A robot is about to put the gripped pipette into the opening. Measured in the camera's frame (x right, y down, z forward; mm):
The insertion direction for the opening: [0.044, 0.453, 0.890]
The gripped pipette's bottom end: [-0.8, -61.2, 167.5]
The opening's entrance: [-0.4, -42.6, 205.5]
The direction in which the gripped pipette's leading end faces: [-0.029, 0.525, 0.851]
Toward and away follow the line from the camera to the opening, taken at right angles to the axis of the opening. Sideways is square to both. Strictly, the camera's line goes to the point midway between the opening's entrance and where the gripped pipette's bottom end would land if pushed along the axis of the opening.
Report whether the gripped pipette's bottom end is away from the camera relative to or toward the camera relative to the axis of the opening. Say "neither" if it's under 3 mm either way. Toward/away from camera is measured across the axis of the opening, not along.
neither
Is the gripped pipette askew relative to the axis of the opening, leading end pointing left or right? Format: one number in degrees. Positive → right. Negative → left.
-4
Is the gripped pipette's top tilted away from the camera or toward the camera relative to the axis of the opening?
away
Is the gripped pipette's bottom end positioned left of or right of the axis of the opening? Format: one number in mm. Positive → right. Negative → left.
1.5
